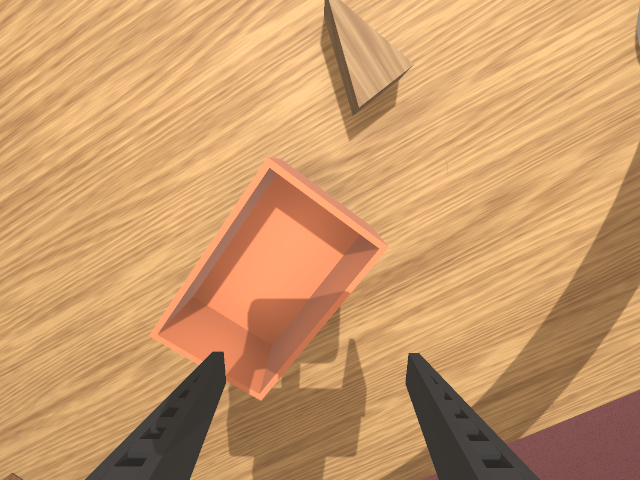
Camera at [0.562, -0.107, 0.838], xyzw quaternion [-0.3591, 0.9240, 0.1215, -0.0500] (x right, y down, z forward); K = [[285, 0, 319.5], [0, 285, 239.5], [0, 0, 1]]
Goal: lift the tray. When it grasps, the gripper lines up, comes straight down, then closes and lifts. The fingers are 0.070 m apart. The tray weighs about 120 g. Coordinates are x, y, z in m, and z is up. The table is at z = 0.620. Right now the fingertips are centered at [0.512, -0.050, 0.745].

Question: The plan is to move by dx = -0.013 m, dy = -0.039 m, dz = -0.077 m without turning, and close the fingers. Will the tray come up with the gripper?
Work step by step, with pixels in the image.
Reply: Open fingertips: [318, 255] and [429, 256]
Their height above the table: 0.047 m
Way in: clear.
The fingers overlap it by 0.010 m from their tips.
Width at the pads: 0.016 m
Once gripped, the pads press on it head-on.
Weight: about 120 g
Center of mass: [272, 272], 0.070 m horizontally from the middle of where it's gripped
The pads can hold that.
Answer: Yes.

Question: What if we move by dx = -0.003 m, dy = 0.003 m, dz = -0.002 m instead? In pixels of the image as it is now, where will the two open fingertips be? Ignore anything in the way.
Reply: [227, 373] and [404, 374]

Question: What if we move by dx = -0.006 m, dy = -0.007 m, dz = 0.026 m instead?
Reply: [228, 424] and [464, 426]
